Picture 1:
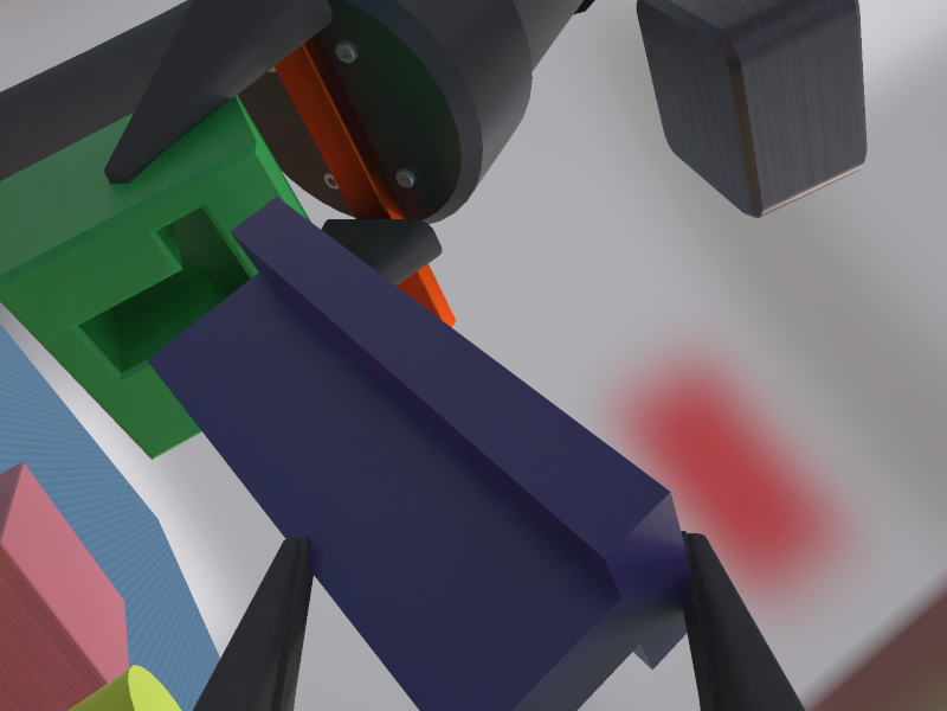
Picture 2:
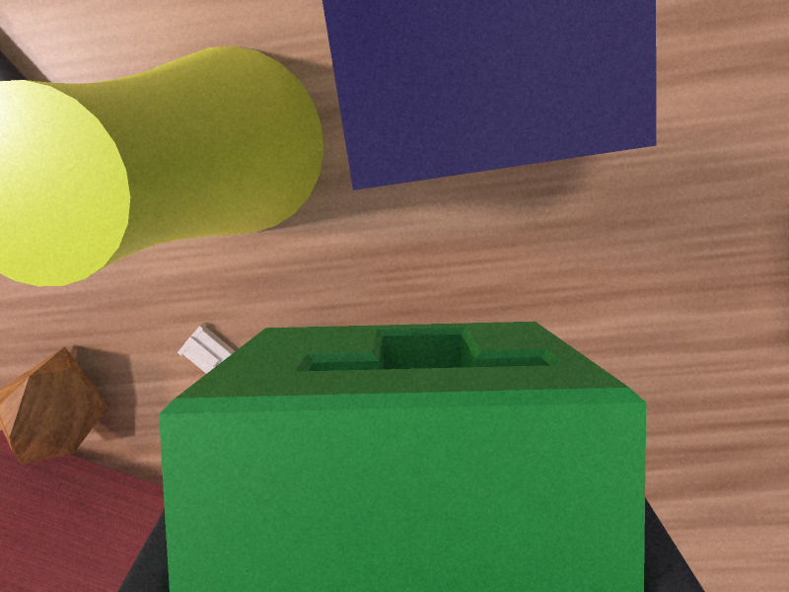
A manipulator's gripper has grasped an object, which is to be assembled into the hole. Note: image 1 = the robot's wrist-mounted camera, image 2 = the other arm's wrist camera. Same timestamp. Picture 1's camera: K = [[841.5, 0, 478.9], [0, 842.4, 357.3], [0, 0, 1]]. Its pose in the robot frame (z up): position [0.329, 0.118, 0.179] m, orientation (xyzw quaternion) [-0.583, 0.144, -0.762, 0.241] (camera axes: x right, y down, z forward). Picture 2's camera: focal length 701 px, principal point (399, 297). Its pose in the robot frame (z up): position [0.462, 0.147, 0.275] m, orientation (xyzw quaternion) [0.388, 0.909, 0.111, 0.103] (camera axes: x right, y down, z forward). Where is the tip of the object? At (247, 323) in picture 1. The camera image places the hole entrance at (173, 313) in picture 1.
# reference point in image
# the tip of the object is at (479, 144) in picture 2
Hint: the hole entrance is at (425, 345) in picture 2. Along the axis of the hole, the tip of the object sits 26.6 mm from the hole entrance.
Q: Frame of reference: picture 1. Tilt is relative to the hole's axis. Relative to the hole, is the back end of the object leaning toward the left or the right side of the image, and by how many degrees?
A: Toward the right side, 16.6 degrees
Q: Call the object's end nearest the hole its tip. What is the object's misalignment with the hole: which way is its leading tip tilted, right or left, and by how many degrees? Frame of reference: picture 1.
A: Left, 16.6 degrees
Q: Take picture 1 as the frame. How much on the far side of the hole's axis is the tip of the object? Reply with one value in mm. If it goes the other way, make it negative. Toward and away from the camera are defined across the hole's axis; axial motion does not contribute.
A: -11.0
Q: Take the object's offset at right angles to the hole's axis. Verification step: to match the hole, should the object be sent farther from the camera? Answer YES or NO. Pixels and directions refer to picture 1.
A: YES
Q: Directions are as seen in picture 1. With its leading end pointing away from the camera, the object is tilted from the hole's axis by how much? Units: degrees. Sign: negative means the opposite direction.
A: -1.0
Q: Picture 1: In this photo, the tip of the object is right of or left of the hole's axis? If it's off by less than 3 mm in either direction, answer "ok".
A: right
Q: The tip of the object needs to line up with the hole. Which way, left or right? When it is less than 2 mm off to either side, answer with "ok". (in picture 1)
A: left
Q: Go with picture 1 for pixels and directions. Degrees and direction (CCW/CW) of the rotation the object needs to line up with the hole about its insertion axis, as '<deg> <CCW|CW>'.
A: 1.9 CW
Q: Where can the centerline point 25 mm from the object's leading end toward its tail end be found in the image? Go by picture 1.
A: (324, 401)
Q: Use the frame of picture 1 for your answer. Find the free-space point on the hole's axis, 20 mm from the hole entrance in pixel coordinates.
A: (184, 371)
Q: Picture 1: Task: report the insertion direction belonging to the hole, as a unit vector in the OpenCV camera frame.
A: [-0.37, -0.54, 0.76]
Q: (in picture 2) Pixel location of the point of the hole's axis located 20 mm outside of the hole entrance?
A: (422, 205)
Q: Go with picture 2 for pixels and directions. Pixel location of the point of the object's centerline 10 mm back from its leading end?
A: (471, 57)
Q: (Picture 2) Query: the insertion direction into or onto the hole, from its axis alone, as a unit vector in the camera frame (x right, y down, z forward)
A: [0.02, 0.99, 0.10]
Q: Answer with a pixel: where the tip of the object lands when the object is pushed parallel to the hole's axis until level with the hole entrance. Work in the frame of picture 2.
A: (482, 363)
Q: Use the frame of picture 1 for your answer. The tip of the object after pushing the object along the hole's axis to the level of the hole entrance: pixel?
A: (224, 249)
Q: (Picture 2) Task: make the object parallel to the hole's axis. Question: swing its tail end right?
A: yes
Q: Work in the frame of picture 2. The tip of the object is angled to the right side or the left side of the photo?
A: It is angled to the right side.
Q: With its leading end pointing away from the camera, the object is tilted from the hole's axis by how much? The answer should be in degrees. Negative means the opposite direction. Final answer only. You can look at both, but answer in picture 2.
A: +15.7
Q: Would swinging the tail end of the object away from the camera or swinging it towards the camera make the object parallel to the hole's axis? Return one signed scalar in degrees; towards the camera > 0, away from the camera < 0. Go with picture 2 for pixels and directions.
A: -15.7
